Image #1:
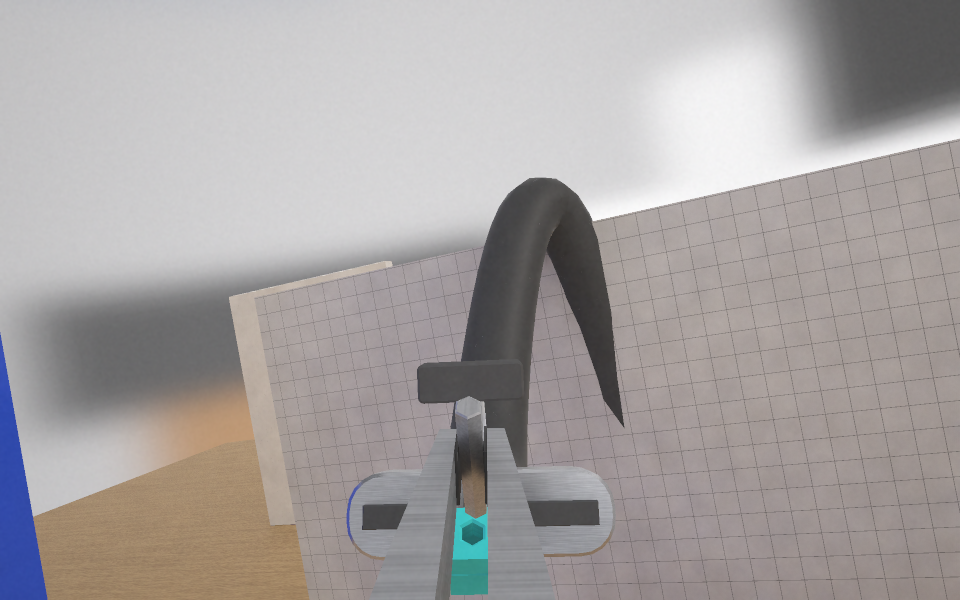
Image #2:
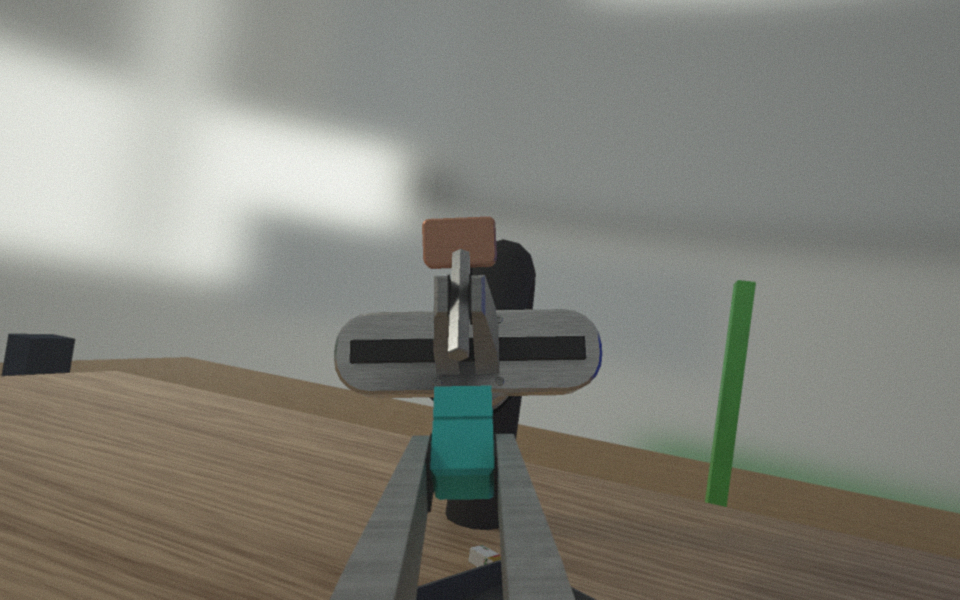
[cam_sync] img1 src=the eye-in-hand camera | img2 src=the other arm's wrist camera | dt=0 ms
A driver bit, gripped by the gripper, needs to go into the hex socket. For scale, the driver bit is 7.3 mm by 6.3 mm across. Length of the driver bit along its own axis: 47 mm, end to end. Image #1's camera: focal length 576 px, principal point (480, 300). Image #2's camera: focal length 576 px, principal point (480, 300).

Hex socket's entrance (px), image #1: (472, 532)
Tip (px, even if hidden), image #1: (476, 508)
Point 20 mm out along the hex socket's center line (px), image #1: (469, 498)
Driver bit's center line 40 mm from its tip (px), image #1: (469, 425)
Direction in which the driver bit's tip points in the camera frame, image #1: [0.04, 0.76, 0.65]
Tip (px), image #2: (458, 355)
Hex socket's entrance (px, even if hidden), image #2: (463, 402)
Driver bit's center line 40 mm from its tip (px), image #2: (460, 268)
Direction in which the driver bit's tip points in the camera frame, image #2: [0.00, 0.74, -0.68]
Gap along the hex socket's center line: 19.5 mm
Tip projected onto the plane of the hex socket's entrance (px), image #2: (457, 407)
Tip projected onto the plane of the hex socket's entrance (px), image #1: (478, 541)

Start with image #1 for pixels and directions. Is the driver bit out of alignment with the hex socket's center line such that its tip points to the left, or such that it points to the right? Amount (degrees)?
Right, 1 deg

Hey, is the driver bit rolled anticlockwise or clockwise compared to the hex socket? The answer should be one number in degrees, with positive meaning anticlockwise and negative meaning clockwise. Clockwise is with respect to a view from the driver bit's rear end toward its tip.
-3

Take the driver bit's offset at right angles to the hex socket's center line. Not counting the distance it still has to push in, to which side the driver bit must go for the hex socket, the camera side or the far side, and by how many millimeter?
To the far side, 3.1 mm.

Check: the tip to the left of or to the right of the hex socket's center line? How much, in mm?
Right, 1.8 mm

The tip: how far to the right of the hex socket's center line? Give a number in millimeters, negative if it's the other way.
1.8
